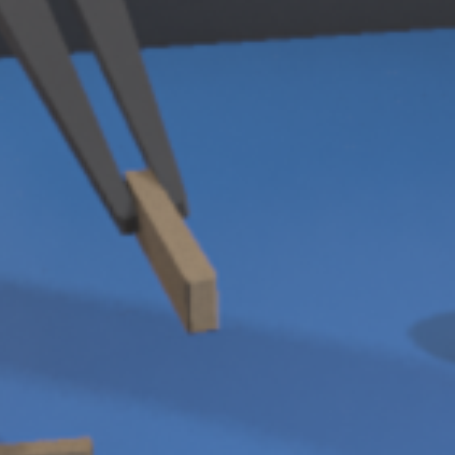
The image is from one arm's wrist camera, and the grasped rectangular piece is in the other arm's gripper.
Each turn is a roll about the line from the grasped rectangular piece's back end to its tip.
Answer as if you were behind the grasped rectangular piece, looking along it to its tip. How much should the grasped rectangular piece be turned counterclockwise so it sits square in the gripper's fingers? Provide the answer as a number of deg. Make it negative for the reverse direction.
-10

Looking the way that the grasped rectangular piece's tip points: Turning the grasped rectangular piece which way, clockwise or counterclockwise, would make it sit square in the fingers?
Clockwise

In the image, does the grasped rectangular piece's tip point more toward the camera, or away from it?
Toward

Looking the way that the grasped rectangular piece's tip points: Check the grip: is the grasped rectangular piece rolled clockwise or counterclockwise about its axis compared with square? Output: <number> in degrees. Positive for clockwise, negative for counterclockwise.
-10
